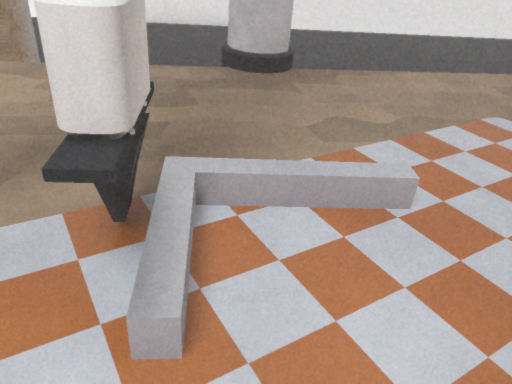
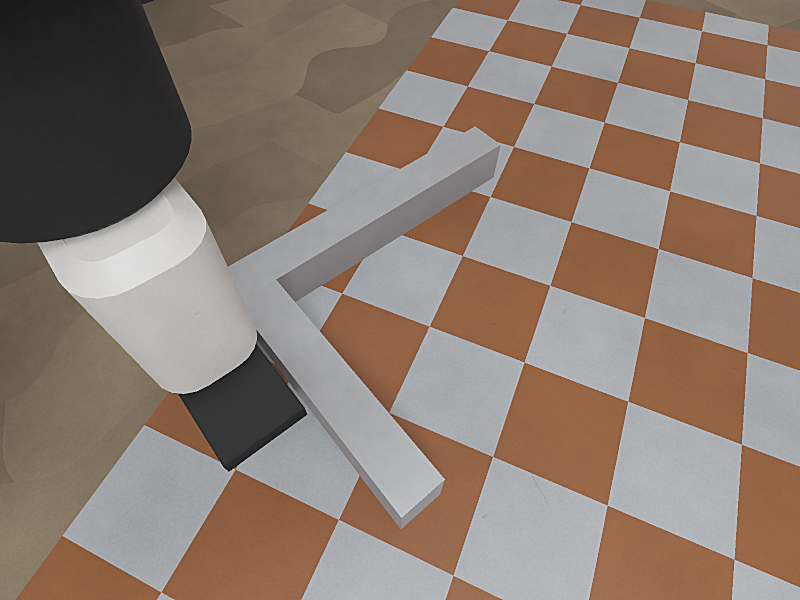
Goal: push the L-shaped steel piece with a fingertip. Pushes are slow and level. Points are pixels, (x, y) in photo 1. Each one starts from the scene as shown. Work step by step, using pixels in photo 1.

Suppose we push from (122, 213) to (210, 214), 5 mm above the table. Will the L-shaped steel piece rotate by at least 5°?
Center of mass: (249, 205)
Looking along the push, its line passes 1 mm right of the center of mass.
That leaves almost no lever to turn it.
Answer: No

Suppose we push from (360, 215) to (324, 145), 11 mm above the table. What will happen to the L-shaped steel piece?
Center of mass: (249, 205)
Looking along the push, its line passes 58 mm right of the center of mass.
Pushing on the right turns it counterclockwise.
Answer: It slides, and turns counterclockwise by about 35° (seen from above).

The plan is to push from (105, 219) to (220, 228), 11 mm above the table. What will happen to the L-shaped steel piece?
Center of mass: (249, 205)
Looking along the push, its line passes 23 mm right of the center of mass.
Pushing on the right turns it counterclockwise.
Answer: It slides, and turns counterclockwise by about 5° (seen from above).

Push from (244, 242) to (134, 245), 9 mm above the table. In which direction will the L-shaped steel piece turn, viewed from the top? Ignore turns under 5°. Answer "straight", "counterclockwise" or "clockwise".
Center of mass: (249, 205)
Looking along the push, its line passes 29 mm left of the center of mass.
Pushing on the left turns it clockwise.
Answer: clockwise

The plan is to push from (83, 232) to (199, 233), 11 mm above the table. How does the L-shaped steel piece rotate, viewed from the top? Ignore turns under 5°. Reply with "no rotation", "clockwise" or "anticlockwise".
Center of mass: (249, 205)
Looking along the push, its line passes 26 mm right of the center of mass.
Pushing on the right turns it counterclockwise.
Answer: anticlockwise

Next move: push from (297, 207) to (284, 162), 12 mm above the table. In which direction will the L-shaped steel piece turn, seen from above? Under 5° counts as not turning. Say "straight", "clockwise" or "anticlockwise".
Center of mass: (249, 205)
Looking along the push, its line passes 25 mm right of the center of mass.
Pushing on the right turns it counterclockwise.
Answer: anticlockwise
